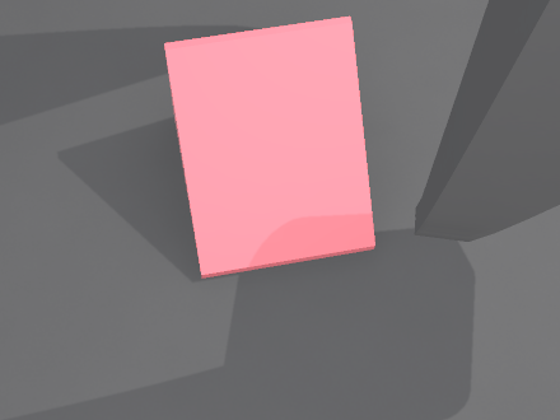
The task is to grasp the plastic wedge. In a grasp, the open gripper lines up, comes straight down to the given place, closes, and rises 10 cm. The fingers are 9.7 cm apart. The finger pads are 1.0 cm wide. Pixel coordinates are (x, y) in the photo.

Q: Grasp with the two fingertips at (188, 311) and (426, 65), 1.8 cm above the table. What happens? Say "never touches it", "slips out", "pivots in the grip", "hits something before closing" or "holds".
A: slips out
